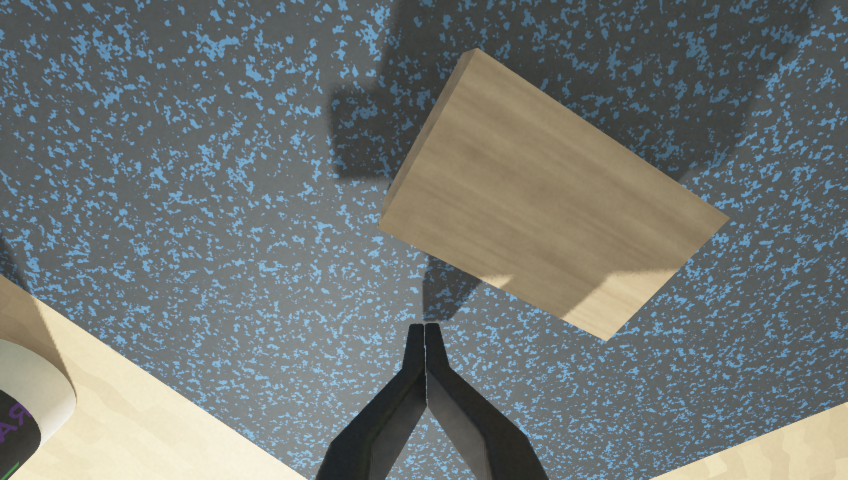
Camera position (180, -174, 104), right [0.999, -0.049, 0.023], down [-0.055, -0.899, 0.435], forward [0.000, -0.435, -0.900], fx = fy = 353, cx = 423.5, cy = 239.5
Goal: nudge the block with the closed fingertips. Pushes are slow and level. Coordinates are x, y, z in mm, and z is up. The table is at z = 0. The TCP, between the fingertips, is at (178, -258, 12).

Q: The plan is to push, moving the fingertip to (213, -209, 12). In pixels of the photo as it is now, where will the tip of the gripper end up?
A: (541, 202)

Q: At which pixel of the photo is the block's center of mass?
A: (539, 206)

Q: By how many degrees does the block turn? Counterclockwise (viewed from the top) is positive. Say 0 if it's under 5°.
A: 0
